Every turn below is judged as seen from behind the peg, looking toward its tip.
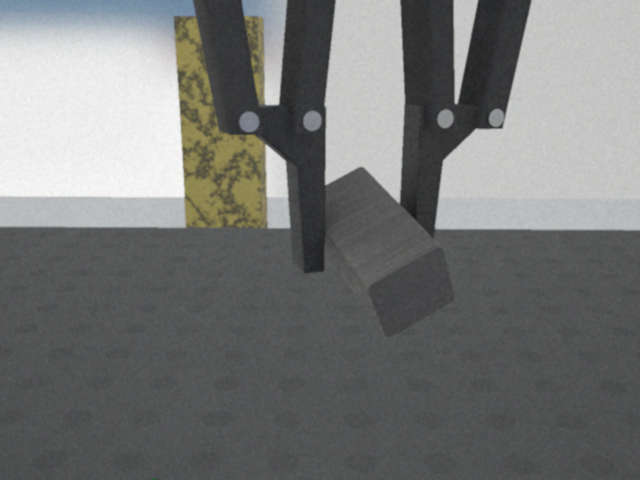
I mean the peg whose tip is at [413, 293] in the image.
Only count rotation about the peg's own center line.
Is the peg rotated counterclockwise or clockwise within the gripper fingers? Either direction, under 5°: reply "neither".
Clockwise

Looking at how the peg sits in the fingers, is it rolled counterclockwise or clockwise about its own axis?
Clockwise
